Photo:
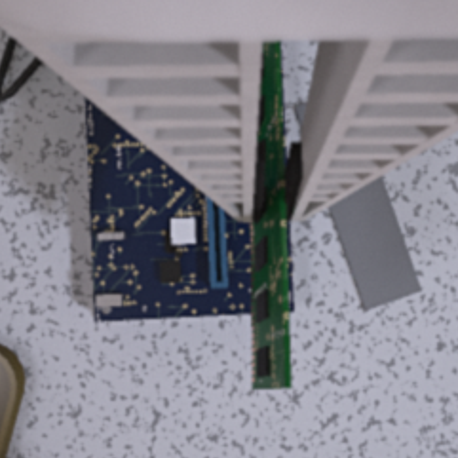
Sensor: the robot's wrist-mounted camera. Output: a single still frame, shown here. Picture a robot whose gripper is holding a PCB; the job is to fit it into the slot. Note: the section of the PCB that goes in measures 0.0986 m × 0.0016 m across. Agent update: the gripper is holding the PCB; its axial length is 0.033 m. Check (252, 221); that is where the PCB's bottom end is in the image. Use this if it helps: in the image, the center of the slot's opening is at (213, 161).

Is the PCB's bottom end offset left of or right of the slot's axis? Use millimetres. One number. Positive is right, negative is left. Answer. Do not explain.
12.5
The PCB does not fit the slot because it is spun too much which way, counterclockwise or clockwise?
clockwise
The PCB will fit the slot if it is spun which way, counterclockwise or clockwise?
counterclockwise
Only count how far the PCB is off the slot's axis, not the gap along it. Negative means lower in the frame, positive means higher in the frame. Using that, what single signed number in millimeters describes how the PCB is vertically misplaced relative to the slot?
-27.7 mm
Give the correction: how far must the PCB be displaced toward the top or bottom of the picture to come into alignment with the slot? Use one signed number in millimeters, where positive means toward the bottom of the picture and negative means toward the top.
-27.7 mm
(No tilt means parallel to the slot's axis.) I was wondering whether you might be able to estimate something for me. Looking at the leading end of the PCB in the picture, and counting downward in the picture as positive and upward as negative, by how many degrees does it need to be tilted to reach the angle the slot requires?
-16°
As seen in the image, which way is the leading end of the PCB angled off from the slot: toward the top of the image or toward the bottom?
bottom
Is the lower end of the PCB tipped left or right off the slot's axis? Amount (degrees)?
9 deg left
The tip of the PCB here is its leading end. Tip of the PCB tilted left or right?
Left
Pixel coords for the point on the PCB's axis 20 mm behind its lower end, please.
(269, 197)
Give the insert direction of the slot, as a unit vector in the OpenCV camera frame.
[-0.02, 0.02, 1.00]
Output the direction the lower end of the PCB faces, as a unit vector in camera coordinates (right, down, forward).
[-0.18, 0.29, 0.94]
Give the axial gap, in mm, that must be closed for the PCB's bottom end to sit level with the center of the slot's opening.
Hard to tell when looking along the axis: probably 40 to 62 mm. A side view would help.
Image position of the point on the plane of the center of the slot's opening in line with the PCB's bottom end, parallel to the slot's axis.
(243, 228)
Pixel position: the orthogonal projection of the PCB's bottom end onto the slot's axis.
(211, 130)
